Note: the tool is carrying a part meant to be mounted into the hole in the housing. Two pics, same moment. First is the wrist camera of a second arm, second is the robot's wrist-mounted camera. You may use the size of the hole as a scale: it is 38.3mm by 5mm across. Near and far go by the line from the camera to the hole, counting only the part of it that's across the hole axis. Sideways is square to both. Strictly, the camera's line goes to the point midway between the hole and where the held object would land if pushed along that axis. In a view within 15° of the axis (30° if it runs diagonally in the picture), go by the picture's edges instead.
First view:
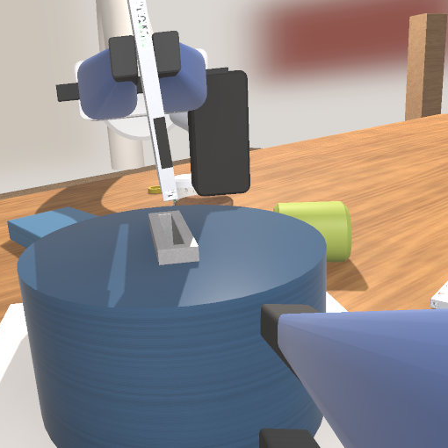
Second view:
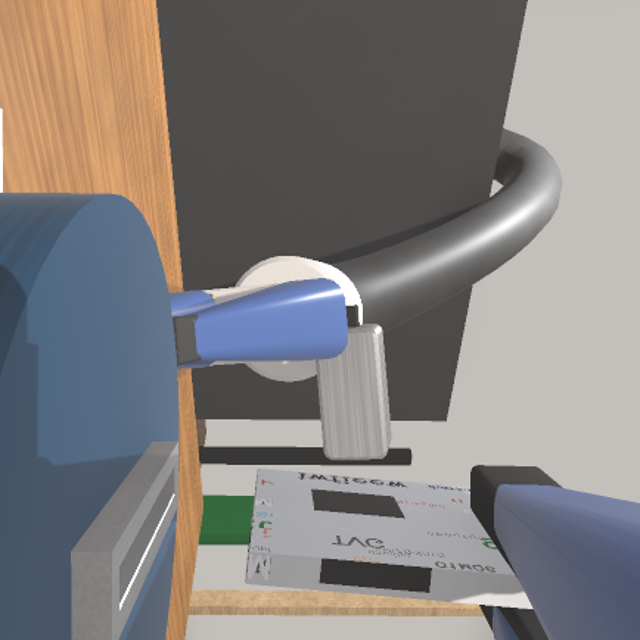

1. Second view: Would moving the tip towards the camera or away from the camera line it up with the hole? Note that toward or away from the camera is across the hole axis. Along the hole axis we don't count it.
Towards
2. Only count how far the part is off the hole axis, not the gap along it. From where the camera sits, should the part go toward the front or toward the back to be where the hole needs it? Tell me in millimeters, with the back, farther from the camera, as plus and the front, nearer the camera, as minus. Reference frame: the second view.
-4 mm
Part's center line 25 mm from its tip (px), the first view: (154, 112)
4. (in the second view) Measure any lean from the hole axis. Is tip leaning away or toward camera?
toward
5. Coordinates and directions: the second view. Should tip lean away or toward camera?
away
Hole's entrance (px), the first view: (169, 227)
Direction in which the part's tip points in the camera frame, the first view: [0.18, 0.95, 0.25]
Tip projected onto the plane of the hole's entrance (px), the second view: (158, 514)
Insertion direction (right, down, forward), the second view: [-1.00, -0.01, 0.00]
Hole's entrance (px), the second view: (152, 523)
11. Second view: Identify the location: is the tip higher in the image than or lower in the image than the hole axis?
Higher
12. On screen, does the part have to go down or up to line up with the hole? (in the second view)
Down
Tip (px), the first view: (166, 187)
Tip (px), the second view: (252, 515)
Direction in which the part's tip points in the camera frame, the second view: [-1.00, -0.10, -0.02]
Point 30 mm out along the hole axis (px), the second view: (346, 524)
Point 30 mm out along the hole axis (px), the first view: (163, 142)
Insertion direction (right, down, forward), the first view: [0.10, 0.97, 0.24]
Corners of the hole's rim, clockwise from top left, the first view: (158, 214), (171, 213), (184, 243), (168, 245)
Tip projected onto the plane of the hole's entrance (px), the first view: (170, 230)
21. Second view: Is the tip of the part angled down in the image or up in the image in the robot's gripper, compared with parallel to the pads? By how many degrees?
4.9 degrees up
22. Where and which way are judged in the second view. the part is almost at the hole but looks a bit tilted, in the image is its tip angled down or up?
its tip is angled up.
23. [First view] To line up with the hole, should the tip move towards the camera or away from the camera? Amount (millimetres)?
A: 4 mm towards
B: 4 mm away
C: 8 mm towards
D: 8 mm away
B
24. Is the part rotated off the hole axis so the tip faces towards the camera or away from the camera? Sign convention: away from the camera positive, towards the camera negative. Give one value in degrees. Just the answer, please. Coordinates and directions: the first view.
1.0
